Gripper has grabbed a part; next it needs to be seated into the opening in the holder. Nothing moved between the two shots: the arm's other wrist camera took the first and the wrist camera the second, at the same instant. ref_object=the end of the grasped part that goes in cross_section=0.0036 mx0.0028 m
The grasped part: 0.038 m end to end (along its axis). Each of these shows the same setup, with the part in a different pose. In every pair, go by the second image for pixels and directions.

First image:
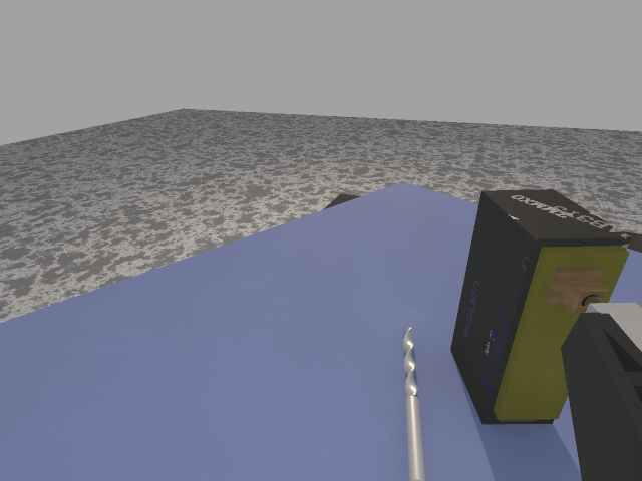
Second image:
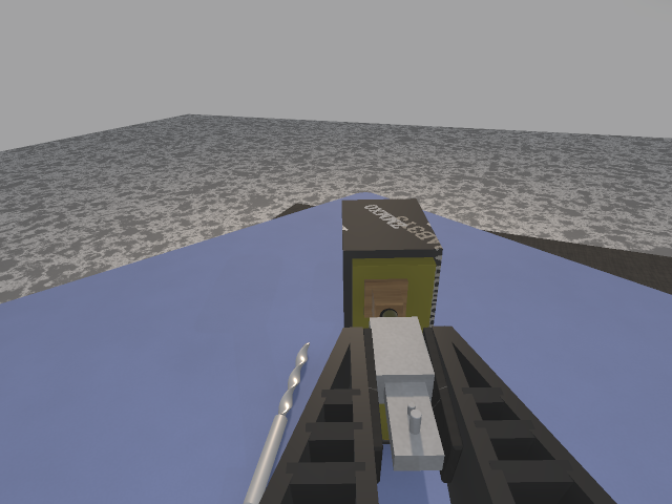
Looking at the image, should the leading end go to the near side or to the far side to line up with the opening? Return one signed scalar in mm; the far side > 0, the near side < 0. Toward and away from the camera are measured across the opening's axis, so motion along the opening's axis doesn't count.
0

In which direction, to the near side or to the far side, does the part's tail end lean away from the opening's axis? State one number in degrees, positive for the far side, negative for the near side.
0

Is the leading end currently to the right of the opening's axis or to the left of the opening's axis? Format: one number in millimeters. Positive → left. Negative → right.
0
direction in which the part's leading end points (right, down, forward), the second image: [0.01, -0.46, 0.89]

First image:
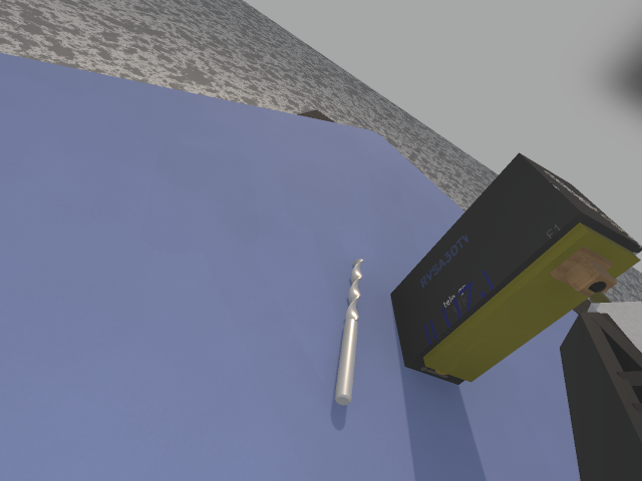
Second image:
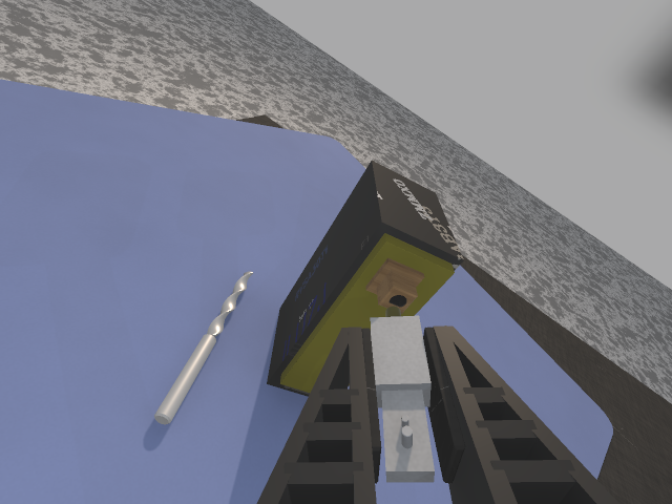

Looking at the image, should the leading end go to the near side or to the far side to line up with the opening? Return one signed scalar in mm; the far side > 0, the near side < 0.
0

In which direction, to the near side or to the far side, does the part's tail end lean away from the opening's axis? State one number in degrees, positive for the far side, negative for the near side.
-2

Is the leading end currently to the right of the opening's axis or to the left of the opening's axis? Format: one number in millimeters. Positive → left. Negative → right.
2
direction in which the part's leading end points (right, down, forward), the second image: [0.05, -0.59, 0.81]
